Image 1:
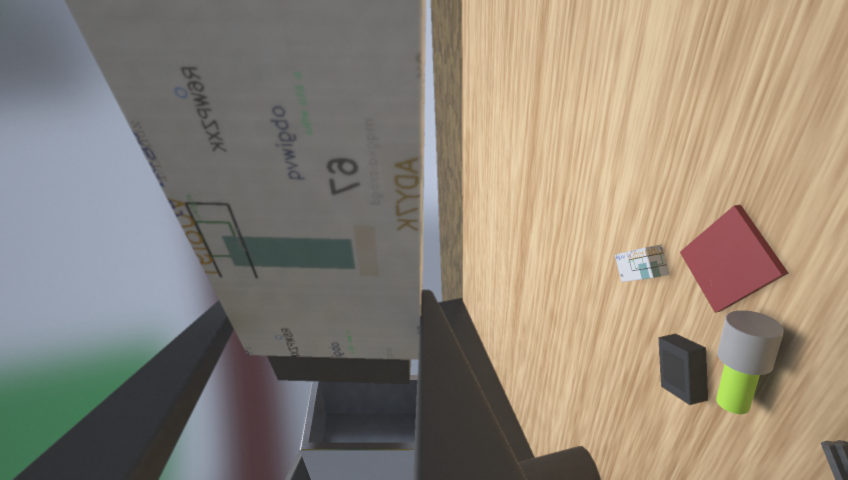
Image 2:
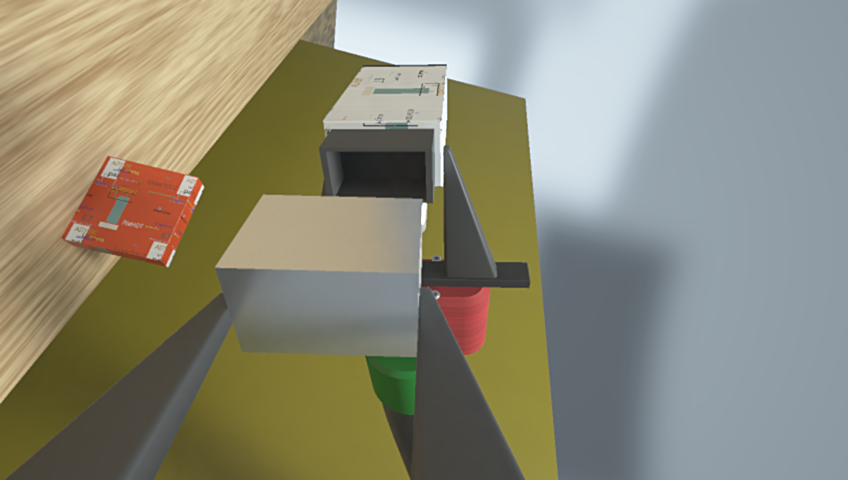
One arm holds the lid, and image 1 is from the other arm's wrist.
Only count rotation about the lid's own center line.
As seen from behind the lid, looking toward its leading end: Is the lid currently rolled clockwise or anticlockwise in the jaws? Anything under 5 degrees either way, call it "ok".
ok
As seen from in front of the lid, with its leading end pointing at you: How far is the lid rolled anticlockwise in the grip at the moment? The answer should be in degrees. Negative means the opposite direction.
0
